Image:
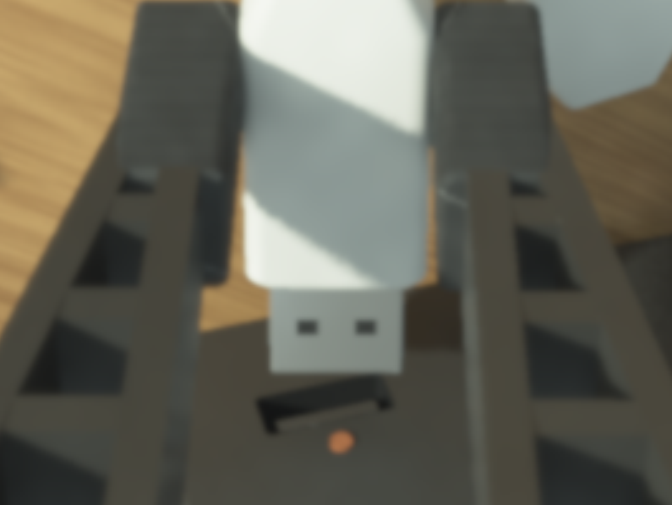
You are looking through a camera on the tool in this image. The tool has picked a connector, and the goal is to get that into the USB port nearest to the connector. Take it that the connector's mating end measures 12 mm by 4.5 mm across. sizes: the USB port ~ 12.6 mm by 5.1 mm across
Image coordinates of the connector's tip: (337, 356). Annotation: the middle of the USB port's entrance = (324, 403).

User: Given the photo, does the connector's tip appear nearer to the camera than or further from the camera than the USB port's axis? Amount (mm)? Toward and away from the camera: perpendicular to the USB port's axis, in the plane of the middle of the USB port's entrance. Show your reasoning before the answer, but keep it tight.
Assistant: Tip at (337, 356), USB port at (324, 403)
Gap along the axis ≈ 6.1 mm
Pushed straight in, it lands at (336, 404)
Its miss has a component of 1.9 px nearer to the camera
Scale that way ≈ 7.78 px/mm
Offset = 1.9 / 7.78 = 0.2 mm
=> 0.2 mm nearer
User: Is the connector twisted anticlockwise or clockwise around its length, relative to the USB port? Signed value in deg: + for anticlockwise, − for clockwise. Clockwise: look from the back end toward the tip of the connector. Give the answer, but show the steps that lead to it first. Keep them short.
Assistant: Across its tip, its midline runs from (272, 355) to (402, 357)
Matched to the USB port, that would run from (274, 369) to (398, 343)
So it's rolled about 17° clockwise
=> -17
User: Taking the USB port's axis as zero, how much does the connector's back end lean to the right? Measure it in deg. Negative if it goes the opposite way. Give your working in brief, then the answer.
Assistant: Tip at (337, 356)
30 mm back along its center line: (337, 94)
If it were straight, that would be at (337, 94)
The difference has a component of 0.0 px to the left
At about 11.73 px/mm, that's 0.0 / 11.73 = 0.0 mm
Its back end leans asin(0.0 / 30) = 0° that way
=> 0
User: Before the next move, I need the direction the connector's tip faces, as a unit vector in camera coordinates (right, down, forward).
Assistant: [-0.01, 0.87, 0.50]
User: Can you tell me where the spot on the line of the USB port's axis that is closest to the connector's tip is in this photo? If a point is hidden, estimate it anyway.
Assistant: (324, 354)
